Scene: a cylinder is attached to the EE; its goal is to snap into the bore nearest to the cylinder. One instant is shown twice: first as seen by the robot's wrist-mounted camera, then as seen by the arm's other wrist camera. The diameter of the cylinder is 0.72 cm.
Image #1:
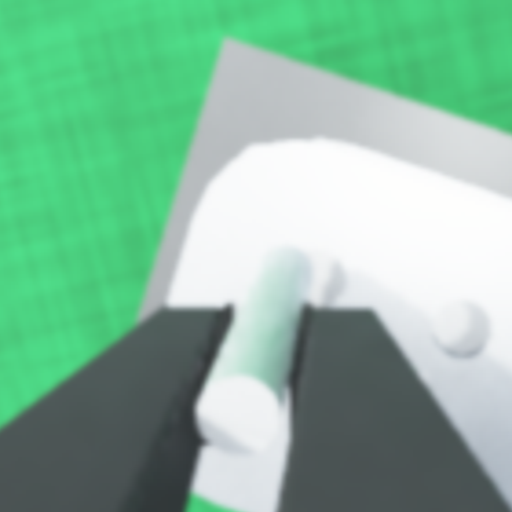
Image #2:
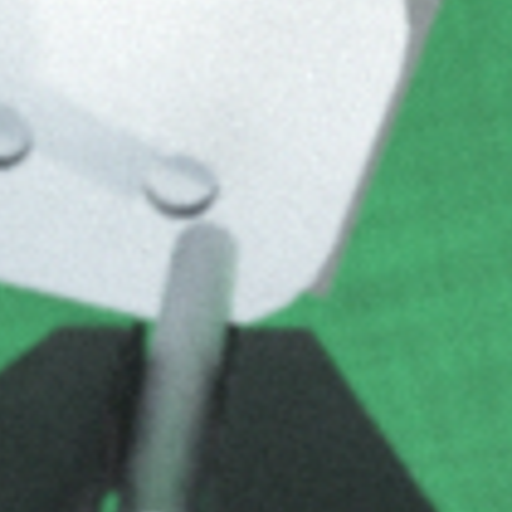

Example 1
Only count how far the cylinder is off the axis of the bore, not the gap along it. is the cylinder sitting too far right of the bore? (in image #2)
yes

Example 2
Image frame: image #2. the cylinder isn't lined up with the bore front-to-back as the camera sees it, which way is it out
back, away from the camera

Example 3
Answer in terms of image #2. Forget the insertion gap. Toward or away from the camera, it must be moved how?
Toward the camera

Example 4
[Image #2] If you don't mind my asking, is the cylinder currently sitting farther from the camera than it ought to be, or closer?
farther

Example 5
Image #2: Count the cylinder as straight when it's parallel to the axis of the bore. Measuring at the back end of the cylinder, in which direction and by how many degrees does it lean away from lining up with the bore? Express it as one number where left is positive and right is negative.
+4°

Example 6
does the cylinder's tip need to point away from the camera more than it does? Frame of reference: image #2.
no

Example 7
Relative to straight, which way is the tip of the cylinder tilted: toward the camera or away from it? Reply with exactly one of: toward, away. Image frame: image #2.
away

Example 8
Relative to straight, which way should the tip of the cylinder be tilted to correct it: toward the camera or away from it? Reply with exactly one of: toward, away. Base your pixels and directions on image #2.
toward
